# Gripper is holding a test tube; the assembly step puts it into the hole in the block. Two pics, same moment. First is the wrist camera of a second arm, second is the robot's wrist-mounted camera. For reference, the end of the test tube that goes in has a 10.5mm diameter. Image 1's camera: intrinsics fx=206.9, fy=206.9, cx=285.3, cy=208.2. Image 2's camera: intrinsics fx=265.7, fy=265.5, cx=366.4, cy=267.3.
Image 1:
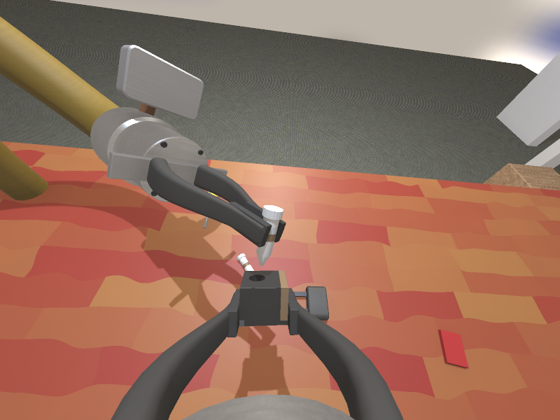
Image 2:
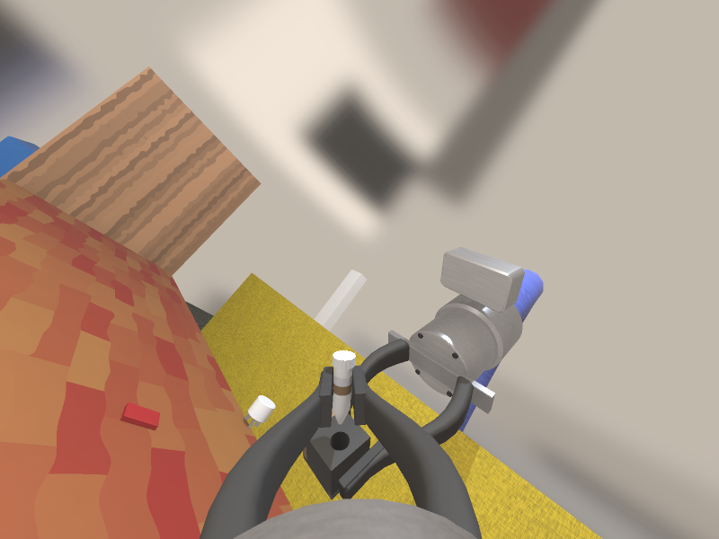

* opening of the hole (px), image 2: (339, 440)
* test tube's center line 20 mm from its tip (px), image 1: (267, 238)
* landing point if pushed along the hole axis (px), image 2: (340, 435)
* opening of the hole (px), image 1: (257, 277)
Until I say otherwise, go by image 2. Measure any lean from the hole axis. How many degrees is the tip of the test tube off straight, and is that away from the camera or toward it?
15.2°, toward the camera
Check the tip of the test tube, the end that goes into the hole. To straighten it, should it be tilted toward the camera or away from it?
Away from it
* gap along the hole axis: 10 mm
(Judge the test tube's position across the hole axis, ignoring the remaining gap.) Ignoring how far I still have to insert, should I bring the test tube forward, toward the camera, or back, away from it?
I should bring it forward.
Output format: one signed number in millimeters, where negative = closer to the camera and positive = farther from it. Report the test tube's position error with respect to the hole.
4
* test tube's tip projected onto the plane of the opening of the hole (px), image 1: (260, 279)
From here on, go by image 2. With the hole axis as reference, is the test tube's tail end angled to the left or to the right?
right
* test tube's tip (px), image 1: (261, 264)
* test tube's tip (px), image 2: (340, 422)
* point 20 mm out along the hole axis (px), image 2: (340, 416)
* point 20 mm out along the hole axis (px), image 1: (257, 250)
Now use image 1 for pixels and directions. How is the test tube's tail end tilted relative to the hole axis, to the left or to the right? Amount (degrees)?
9.8° right
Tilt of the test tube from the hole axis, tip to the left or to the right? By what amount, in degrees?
9.8° left
